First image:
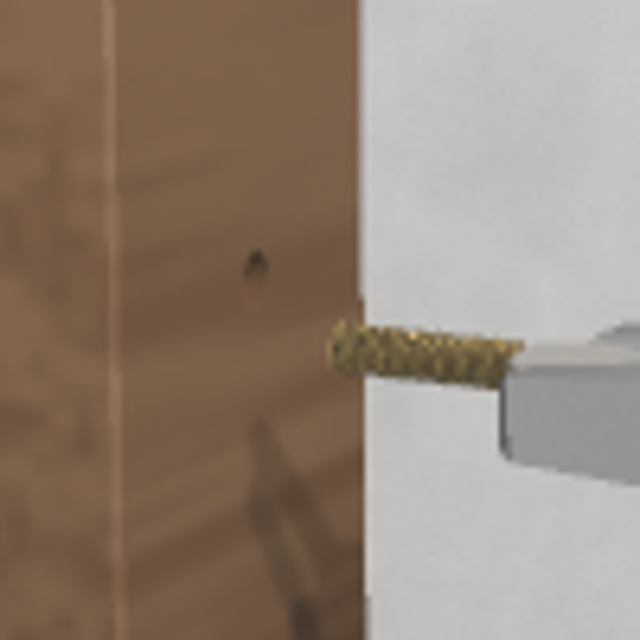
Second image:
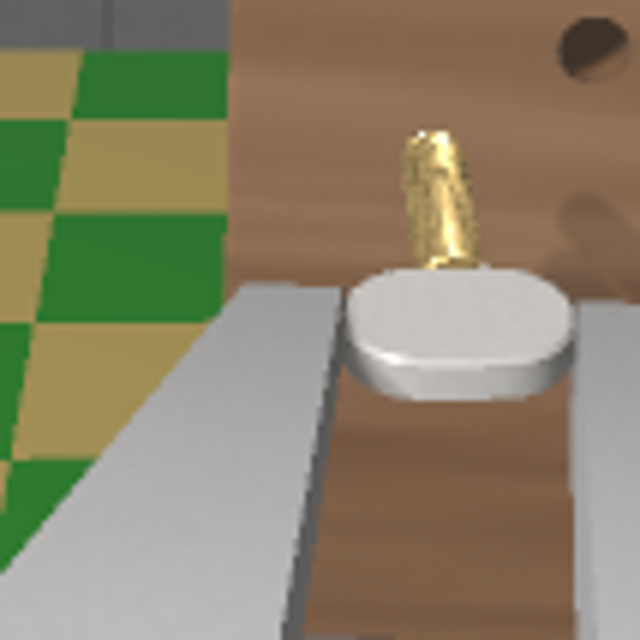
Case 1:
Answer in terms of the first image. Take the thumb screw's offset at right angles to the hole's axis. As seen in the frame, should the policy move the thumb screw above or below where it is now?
Above
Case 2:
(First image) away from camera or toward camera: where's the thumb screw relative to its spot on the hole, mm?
toward camera, 9.9 mm
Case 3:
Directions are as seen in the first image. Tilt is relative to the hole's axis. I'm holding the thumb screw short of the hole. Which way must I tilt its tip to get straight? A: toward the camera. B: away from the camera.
B
